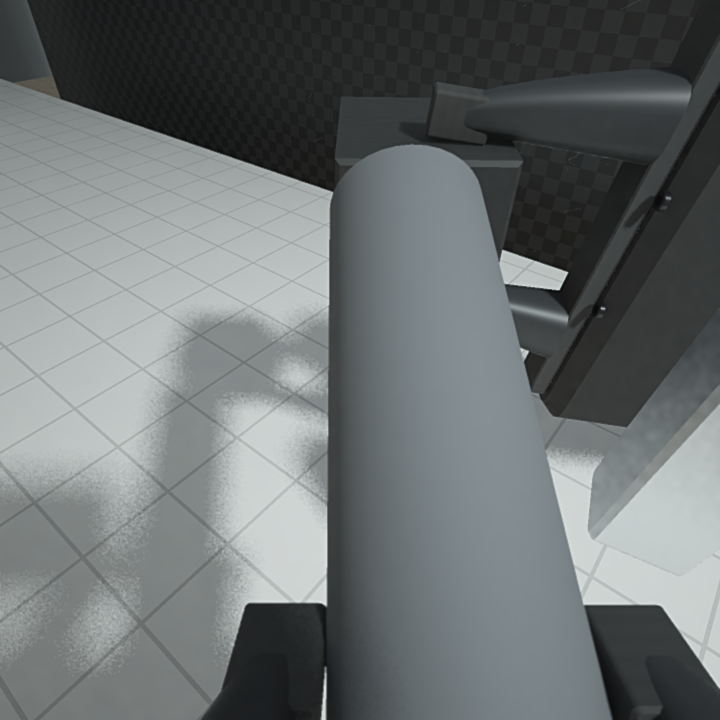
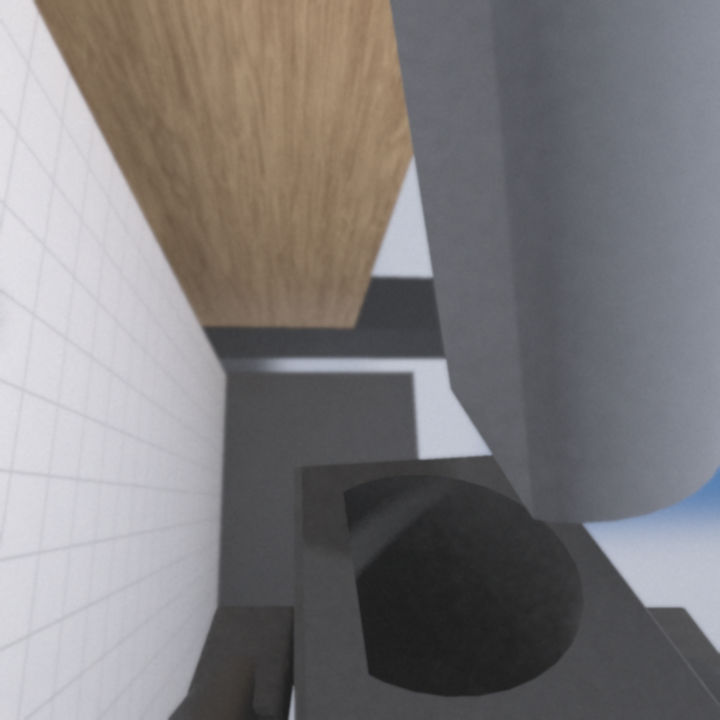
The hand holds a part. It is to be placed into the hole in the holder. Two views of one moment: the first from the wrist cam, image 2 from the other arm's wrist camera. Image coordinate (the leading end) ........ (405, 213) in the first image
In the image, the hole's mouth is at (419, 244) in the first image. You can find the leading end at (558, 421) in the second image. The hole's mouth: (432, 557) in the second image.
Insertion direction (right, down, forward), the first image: [0.01, -0.69, 0.73]
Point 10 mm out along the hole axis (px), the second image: (438, 489)
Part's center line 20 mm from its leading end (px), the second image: (550, 265)
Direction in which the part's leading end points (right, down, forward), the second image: [0.21, 0.88, 0.43]
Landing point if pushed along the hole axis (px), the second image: (541, 516)
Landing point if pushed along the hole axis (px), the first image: (401, 184)

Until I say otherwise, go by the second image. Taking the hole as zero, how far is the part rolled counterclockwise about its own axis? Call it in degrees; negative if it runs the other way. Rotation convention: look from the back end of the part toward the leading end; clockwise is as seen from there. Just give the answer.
1.1

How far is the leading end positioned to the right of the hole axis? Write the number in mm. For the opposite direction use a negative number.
12

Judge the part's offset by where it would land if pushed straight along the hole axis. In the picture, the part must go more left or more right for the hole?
More left

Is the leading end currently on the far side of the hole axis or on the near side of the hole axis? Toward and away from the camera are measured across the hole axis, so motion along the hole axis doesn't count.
Far side

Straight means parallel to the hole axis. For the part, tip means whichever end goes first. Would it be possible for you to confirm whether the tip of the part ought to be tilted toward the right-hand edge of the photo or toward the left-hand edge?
It ought to be tilted toward the left-hand edge.

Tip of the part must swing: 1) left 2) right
1

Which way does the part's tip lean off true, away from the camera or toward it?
Away

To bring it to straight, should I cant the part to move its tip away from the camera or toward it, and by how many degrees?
Tip toward the camera, 7.4°

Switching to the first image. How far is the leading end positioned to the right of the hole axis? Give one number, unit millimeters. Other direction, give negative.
-2

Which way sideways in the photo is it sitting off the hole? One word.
left
